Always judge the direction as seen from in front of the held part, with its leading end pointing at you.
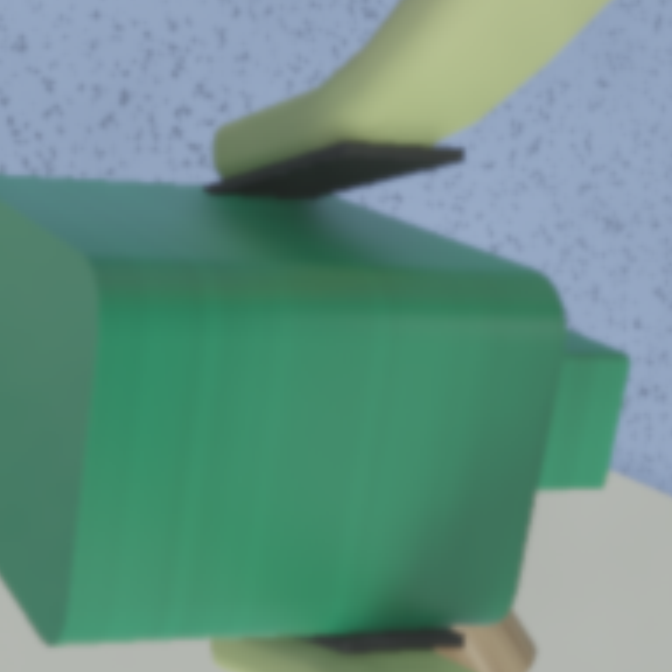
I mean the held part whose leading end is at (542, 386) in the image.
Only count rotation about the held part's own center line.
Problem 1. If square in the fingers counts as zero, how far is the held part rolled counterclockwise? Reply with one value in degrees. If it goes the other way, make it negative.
17
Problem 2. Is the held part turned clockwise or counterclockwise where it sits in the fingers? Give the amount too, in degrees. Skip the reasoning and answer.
counterclockwise, 17°
